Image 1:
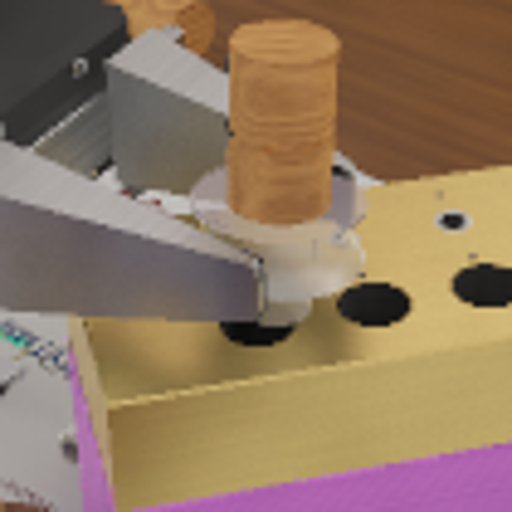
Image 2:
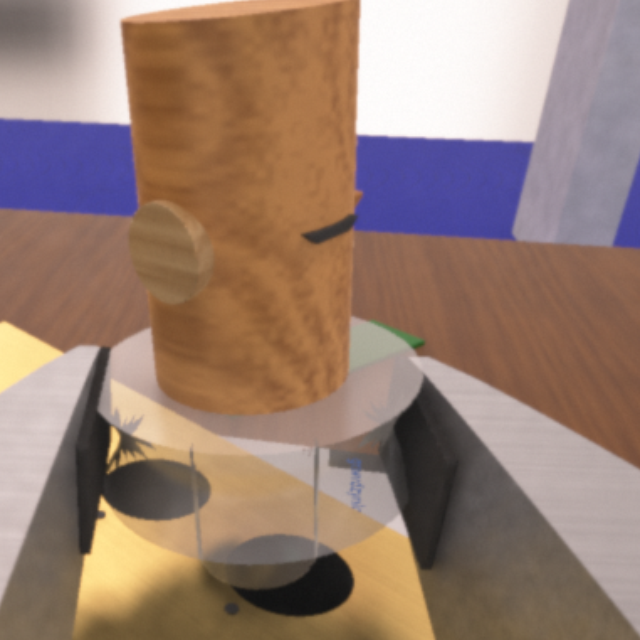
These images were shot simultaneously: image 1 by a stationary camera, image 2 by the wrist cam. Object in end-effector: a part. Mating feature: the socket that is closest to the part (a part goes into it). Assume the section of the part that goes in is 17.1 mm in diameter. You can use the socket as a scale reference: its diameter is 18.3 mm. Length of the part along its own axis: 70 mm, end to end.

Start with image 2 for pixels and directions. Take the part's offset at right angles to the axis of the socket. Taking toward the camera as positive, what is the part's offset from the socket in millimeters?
-1.2 mm
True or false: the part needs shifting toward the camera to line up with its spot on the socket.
True
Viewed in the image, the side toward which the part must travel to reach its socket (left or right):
Right
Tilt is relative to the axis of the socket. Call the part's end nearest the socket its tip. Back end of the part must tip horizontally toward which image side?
Right
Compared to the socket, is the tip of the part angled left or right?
Right.
